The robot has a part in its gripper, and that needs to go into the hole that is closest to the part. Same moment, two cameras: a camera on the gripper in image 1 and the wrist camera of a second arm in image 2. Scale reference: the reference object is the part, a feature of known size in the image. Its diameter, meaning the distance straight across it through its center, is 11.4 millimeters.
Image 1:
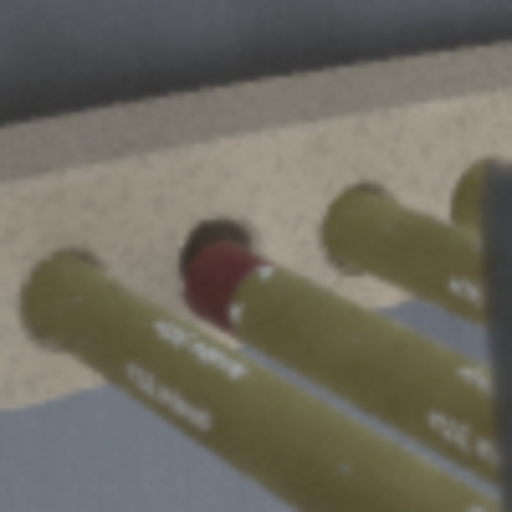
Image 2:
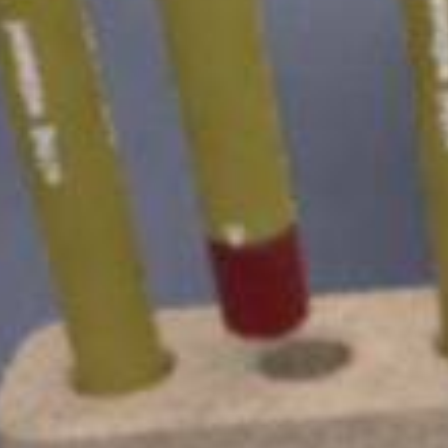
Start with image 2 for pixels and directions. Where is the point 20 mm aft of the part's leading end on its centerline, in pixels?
[240, 178]
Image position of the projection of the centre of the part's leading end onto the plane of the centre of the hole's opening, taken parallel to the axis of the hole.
[274, 357]
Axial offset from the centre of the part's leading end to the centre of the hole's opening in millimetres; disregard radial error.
5.0 mm
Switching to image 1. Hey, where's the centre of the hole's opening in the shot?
[220, 262]
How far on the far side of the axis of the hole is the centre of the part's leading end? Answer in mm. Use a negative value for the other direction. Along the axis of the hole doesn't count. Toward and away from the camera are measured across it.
-2.9
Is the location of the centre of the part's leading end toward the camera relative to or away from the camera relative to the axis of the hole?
toward
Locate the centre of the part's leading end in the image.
[215, 279]
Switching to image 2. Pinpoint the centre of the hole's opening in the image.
[303, 353]
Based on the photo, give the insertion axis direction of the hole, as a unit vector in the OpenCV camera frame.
[0.07, 0.81, 0.58]
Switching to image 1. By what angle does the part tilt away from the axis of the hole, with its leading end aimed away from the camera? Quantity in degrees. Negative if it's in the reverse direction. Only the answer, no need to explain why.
0.0
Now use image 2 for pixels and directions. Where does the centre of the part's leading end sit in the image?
[268, 322]
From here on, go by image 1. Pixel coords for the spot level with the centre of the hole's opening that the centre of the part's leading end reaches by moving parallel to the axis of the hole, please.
[197, 270]
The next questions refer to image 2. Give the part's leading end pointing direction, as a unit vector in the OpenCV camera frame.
[0.07, 0.81, 0.58]
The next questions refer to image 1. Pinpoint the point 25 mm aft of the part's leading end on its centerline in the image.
[314, 332]
